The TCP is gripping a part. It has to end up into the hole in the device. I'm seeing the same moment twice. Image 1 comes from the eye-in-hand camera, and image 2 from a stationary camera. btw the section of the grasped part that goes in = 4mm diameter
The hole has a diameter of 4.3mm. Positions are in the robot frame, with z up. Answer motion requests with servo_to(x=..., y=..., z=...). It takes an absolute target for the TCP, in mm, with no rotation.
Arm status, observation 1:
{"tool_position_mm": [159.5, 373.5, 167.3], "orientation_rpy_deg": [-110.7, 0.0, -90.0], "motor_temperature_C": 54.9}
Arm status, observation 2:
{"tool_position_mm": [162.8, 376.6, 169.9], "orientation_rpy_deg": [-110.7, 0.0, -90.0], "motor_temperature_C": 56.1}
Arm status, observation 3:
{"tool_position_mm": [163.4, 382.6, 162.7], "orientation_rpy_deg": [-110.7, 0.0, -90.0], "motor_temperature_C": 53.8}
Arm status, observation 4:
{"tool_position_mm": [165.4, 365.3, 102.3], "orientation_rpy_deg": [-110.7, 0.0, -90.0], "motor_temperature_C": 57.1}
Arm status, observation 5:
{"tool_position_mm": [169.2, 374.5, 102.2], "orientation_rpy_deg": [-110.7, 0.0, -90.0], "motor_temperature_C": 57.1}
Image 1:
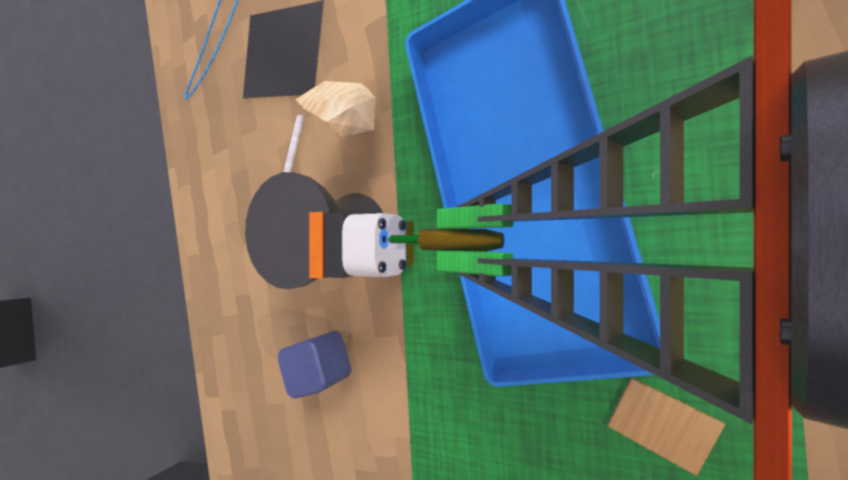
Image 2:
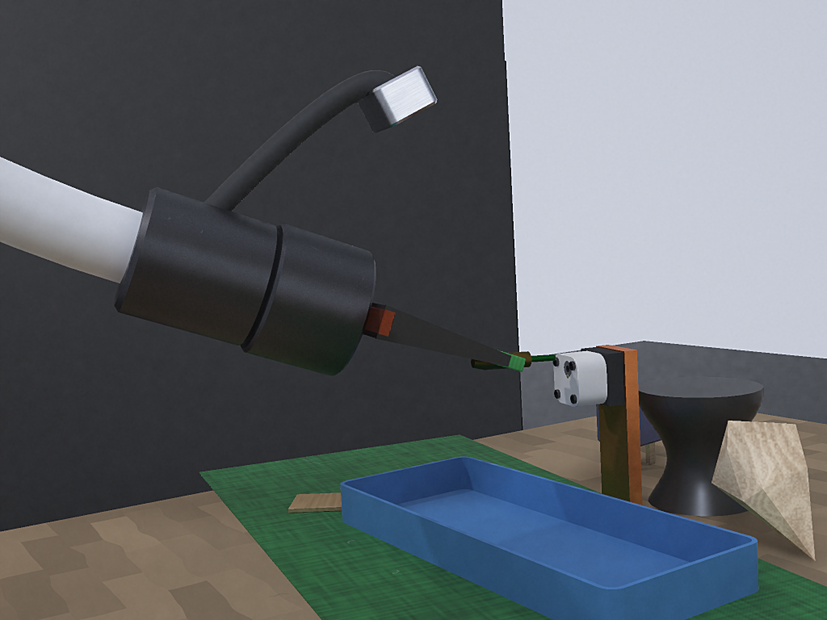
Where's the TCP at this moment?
[169.2, 374.5, 102.2]

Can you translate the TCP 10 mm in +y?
servo_to(x=169.2, y=384.5, z=102.2)

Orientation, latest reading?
[-110.7, 0.0, -90.0]
